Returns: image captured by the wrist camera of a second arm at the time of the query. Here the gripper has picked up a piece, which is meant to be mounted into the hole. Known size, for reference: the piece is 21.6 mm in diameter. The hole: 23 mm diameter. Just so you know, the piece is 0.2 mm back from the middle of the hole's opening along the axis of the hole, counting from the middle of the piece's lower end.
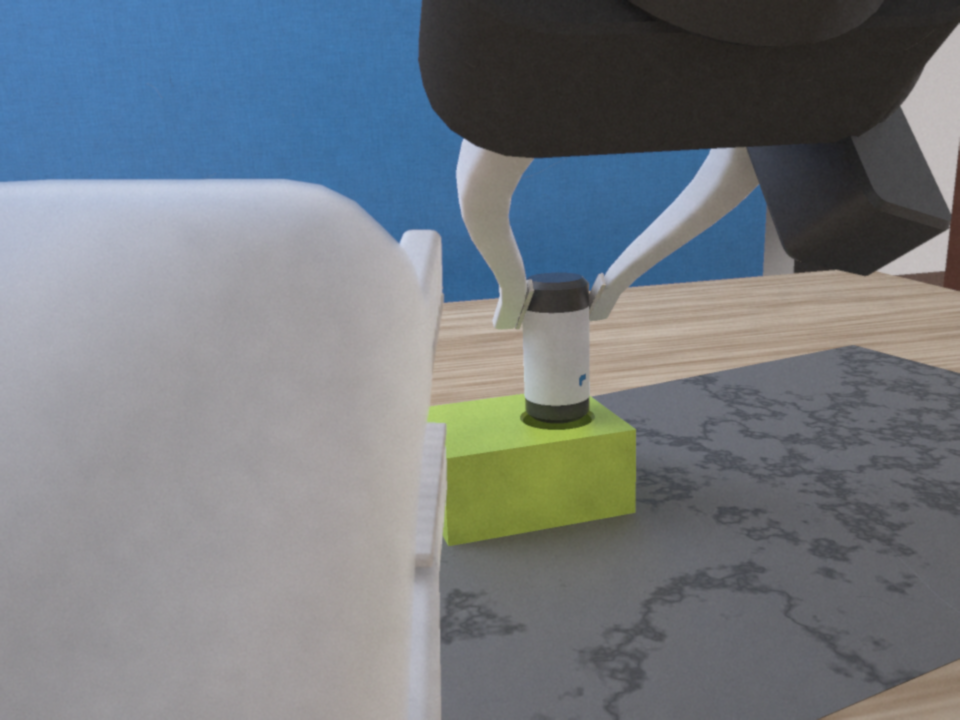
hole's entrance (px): (557, 416)
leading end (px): (557, 414)
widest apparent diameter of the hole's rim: 69 px
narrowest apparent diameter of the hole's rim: 23 px
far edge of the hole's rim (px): (556, 405)
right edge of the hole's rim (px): (591, 416)
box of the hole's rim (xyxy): [522, 405, 591, 428]
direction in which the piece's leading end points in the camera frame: [0.04, 0.96, 0.27]
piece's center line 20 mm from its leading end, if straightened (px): (556, 357)
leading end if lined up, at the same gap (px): (557, 416)
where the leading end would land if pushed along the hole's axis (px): (557, 414)
